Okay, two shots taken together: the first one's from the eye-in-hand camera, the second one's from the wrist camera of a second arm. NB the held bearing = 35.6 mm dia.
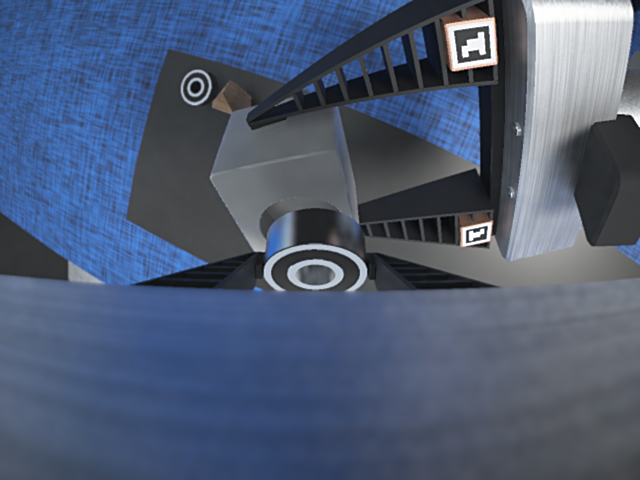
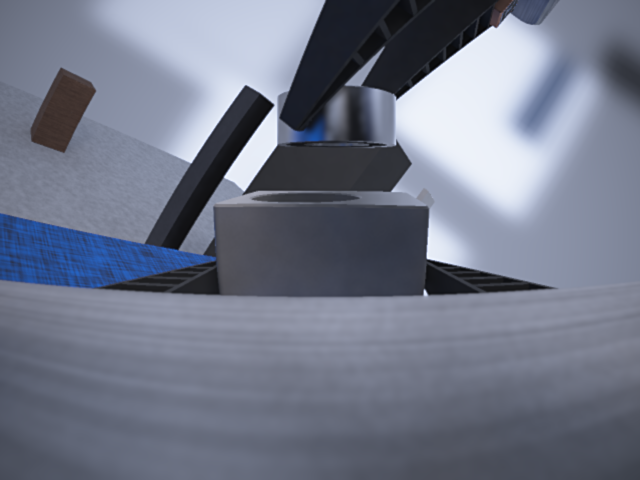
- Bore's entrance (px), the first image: (302,227)
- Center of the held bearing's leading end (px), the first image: (315,241)
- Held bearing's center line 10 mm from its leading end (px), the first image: (315,264)
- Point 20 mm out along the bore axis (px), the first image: (301,267)
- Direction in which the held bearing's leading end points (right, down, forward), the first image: [-0.01, -0.79, 0.61]
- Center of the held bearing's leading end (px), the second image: (336,144)
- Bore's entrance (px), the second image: (305,196)
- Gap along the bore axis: 16.6 mm
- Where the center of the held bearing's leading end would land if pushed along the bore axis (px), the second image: (336,199)
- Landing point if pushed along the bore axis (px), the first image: (315,207)
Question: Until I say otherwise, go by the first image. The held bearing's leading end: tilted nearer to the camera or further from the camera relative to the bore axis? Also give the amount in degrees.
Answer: 0°
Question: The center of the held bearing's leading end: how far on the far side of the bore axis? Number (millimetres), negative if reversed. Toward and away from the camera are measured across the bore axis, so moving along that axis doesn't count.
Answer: -12.5
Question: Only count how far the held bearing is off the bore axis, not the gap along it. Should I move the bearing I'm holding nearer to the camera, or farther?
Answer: I should move it farther.
